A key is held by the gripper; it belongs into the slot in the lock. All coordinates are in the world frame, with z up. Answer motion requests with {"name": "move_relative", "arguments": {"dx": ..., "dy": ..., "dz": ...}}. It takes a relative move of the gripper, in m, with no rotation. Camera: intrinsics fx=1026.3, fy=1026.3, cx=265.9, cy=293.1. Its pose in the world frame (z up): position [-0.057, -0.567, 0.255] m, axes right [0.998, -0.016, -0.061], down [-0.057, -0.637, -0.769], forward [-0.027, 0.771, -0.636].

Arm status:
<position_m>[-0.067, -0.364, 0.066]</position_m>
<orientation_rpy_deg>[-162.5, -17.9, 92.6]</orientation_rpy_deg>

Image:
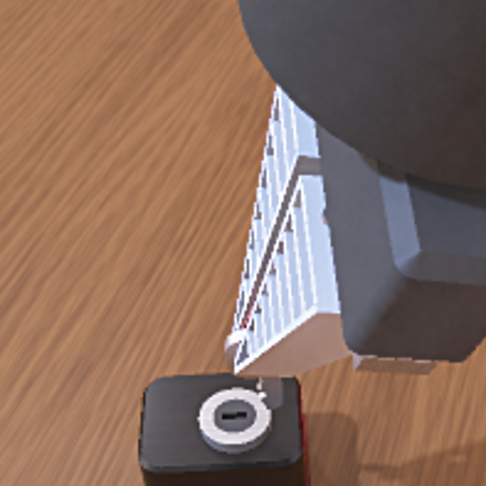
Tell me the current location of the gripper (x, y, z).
[-0.067, -0.364, 0.066]
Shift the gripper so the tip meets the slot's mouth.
{"name": "move_relative", "arguments": {"dx": -0.011, "dy": 0.003, "dz": -0.006}}
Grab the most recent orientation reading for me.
[-162.5, -17.9, 92.6]
